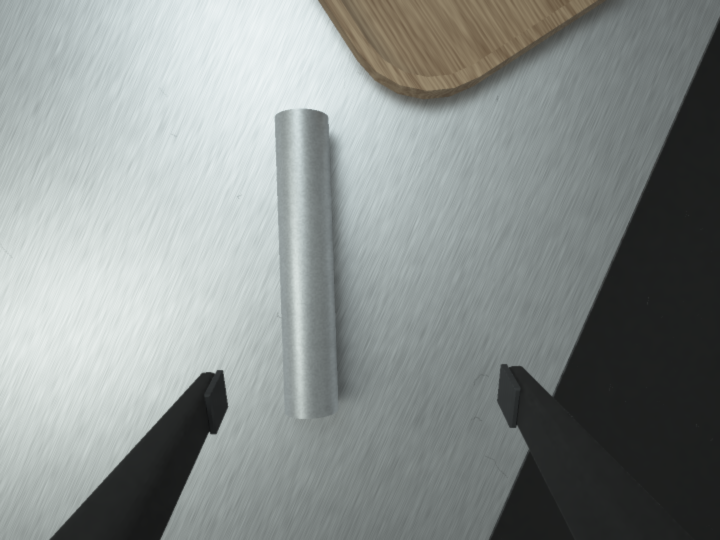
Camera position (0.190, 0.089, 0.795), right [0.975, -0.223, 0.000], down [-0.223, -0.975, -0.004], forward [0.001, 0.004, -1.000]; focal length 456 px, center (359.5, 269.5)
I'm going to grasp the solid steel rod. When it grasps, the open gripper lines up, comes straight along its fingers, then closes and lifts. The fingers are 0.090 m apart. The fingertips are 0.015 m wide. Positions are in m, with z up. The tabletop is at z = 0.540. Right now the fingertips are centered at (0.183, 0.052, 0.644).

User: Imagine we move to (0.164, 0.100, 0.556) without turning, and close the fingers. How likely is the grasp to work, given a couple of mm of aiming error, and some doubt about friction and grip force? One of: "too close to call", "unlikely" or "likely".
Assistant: too close to call
